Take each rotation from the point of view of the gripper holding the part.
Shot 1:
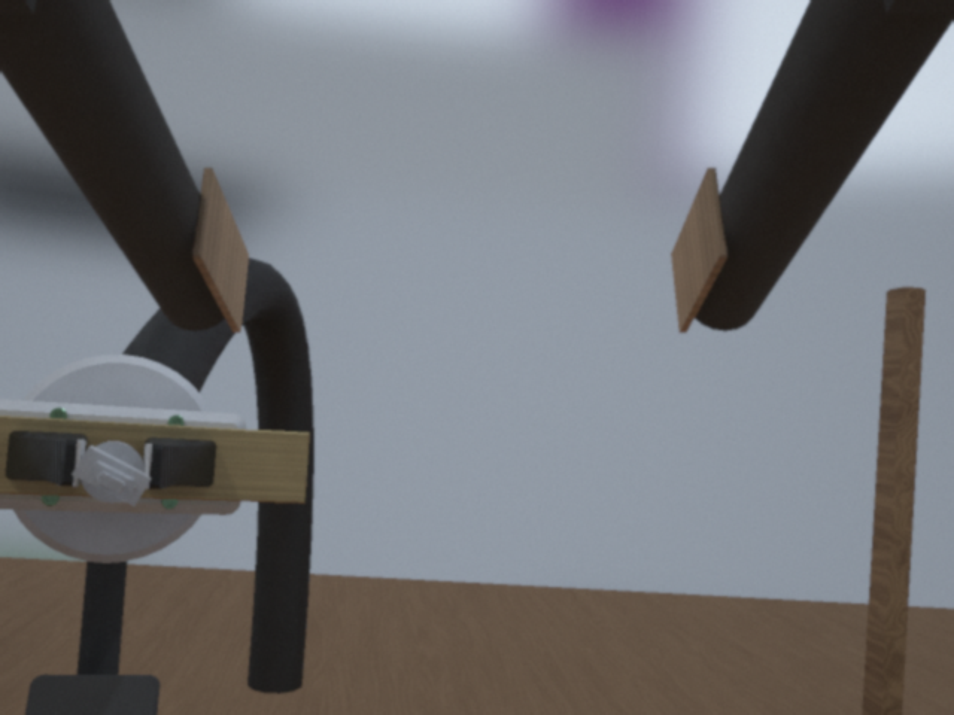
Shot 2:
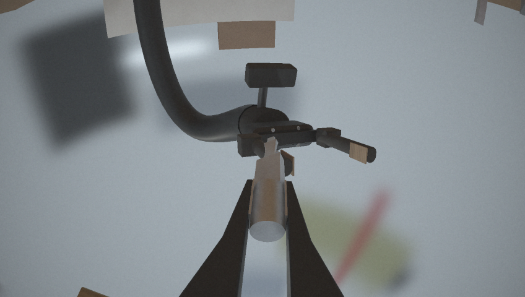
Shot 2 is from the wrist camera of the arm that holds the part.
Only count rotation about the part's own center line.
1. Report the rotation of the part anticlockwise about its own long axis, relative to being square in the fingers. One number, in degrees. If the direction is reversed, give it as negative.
+25.6
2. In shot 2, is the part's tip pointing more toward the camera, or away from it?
away
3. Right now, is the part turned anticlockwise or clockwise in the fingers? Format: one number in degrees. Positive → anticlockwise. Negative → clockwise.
+25.6
